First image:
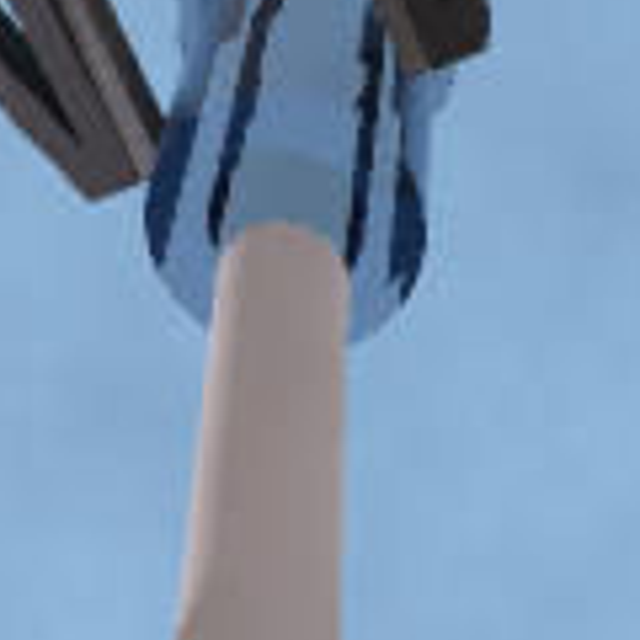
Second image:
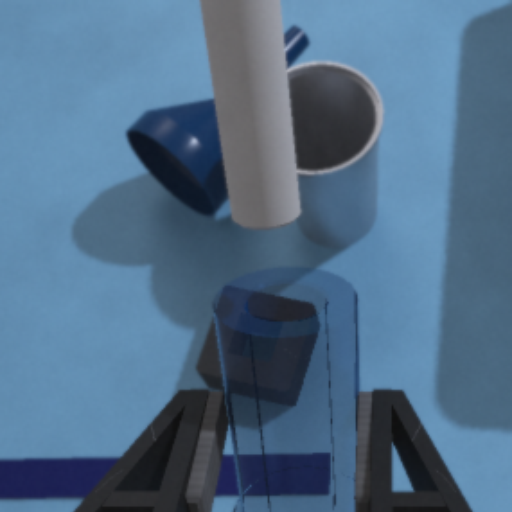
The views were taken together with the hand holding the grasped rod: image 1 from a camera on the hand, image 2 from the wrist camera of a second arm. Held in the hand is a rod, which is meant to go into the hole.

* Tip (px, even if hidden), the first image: [283, 280]
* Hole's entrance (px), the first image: [285, 228]
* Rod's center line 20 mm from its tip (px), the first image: [271, 448]
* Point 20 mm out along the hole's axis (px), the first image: [260, 377]
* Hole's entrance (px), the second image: [285, 299]
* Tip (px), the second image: [266, 218]
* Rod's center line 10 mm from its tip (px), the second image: [255, 124]
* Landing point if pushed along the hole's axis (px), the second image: [274, 304]
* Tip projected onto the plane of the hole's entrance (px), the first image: [295, 205]

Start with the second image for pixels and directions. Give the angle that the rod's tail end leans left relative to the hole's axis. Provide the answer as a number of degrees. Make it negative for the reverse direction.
1.7

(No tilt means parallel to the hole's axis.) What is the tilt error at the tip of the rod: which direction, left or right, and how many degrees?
Right, 1.7°

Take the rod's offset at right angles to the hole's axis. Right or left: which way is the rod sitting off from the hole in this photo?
left

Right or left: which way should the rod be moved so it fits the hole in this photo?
right

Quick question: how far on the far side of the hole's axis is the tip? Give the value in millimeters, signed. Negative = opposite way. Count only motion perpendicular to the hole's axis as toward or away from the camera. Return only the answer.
-1
